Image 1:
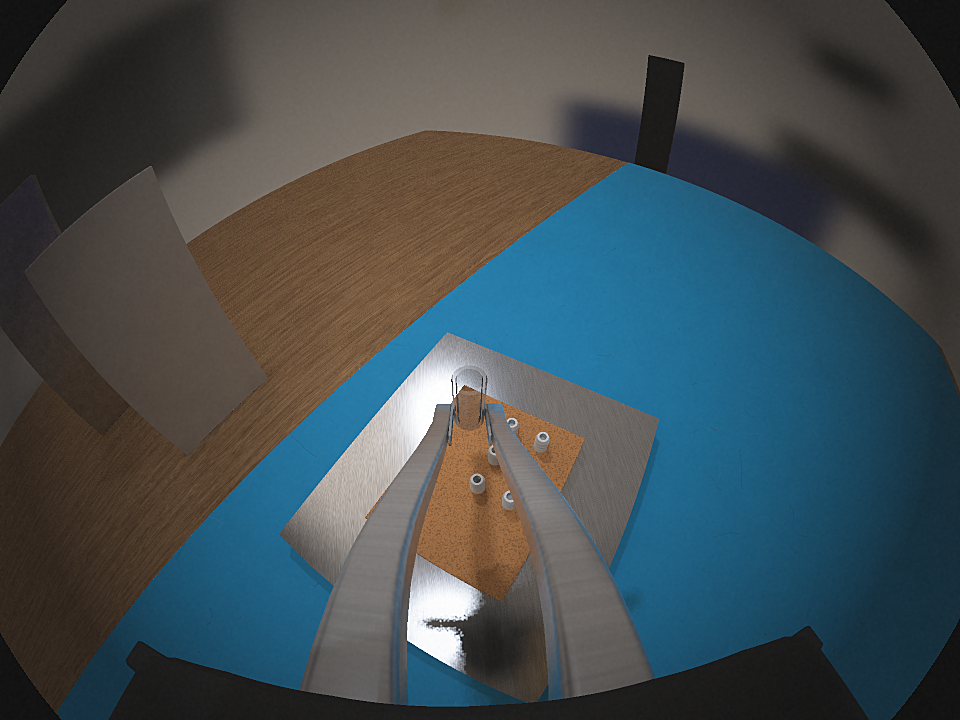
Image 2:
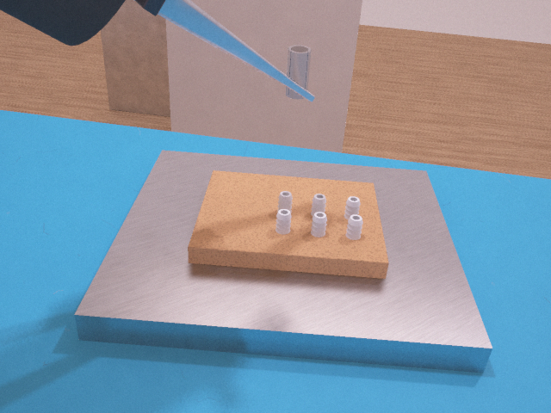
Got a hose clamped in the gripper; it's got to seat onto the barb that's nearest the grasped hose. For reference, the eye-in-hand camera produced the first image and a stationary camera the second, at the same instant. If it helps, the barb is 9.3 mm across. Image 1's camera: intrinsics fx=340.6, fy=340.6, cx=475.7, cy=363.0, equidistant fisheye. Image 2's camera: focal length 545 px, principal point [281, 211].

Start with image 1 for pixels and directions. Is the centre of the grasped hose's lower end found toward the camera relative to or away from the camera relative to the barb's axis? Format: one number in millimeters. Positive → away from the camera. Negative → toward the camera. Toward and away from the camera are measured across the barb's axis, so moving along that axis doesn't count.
2.5

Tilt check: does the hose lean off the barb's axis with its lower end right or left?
left
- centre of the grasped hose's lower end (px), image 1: [469, 417]
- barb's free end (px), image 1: [477, 479]
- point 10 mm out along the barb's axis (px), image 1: [476, 472]
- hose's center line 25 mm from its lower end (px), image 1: [469, 383]
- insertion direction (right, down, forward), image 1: [0.04, 0.65, 0.76]
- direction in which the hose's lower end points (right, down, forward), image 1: [-0.02, 0.61, 0.79]
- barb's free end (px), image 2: [285, 193]
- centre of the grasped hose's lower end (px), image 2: [296, 94]
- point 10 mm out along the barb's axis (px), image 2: [286, 180]
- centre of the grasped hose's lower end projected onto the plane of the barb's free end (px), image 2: [288, 192]
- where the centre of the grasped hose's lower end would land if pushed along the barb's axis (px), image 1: [475, 475]

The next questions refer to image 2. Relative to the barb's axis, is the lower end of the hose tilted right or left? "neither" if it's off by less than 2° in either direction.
neither

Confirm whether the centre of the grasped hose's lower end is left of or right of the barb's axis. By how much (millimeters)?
right, 1.7 mm
